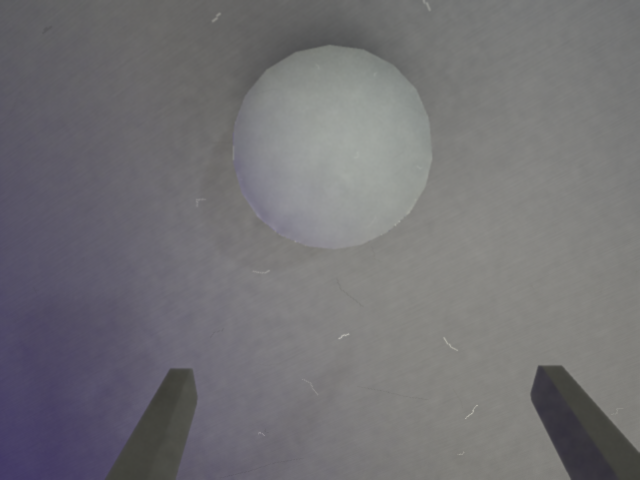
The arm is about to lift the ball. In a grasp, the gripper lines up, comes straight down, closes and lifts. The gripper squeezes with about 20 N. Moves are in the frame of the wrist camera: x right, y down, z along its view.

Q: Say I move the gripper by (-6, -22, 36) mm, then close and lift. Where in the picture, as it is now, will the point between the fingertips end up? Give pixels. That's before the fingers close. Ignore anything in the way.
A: (332, 273)

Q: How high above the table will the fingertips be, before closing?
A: 34 mm

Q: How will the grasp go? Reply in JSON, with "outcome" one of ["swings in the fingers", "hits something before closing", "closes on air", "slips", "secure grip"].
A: {"outcome": "closes on air"}

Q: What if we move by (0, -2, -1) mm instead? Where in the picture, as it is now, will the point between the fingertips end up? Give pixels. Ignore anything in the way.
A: (365, 374)

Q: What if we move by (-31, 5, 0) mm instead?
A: (231, 402)

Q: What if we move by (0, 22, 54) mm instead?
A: (349, 394)
